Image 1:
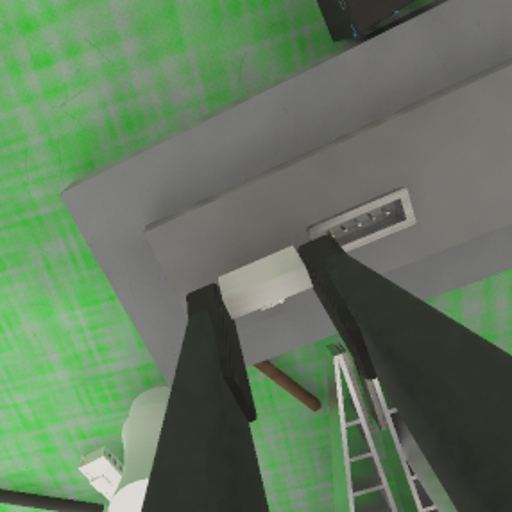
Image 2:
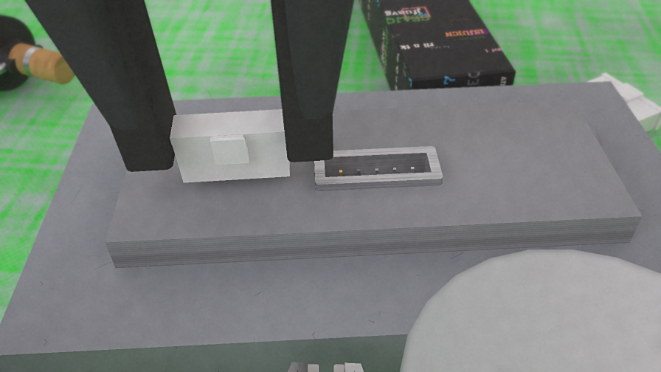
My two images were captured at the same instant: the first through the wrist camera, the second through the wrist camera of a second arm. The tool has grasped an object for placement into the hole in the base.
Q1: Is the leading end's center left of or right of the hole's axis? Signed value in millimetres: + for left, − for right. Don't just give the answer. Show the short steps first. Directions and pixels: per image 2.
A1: Leading end at (237, 169), hole at (376, 164)
Gap along the axis ≈ 0.5 mm
Pushed straight in, it lands at (237, 171)
Its miss has a component of 139.1 px left
Scale that way ≈ 4.33 px/mm
Offset = 139.1 / 4.33 = 32.1 mm
=> 32.1
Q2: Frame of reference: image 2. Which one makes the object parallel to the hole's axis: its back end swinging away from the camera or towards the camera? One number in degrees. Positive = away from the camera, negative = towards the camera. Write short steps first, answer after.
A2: If it were straight, the object would be seen about 49° from end-on
It's seen about 45° from end-on
Its back end leans 49 - 45 = 4° towards the camera, so its leading end points away from the camera
=> 4
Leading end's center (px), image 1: (258, 270)
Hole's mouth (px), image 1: (361, 226)
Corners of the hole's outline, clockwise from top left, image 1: (317, 232), (400, 198), (406, 219), (325, 253)
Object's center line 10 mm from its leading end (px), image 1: (264, 286)
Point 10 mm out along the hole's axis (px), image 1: (375, 237)
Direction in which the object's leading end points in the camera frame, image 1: [0.00, -0.47, 0.88]
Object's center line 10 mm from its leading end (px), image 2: (231, 138)
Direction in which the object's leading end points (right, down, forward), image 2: [0.02, 0.67, 0.74]
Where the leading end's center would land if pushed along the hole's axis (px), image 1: (258, 269)
